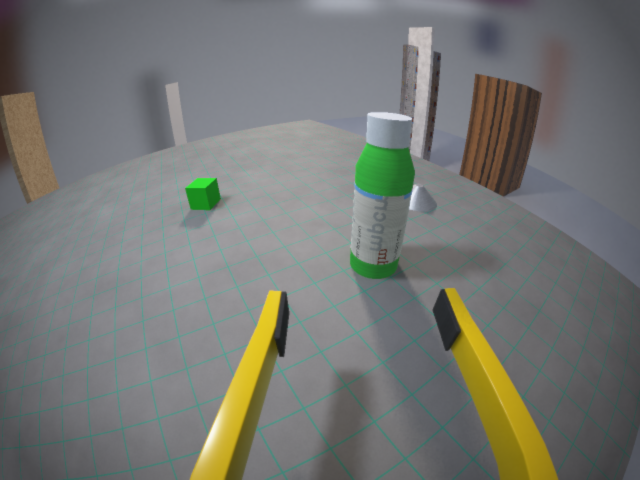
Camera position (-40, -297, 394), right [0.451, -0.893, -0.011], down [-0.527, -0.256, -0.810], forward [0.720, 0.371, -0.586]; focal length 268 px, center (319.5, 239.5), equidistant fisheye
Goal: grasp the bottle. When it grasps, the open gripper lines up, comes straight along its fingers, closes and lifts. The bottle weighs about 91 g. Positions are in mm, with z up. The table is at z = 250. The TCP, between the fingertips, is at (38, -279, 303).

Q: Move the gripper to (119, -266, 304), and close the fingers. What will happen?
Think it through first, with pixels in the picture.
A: Open fingertips: (336, 212) and (432, 213)
Their height above the table: 54 mm
Way in: clear.
The fingers overlap it by 9 mm from their tips.
They meet a corner or a slope.
That's too steep for friction to hold.
Answer: It slips out as the fingers close.
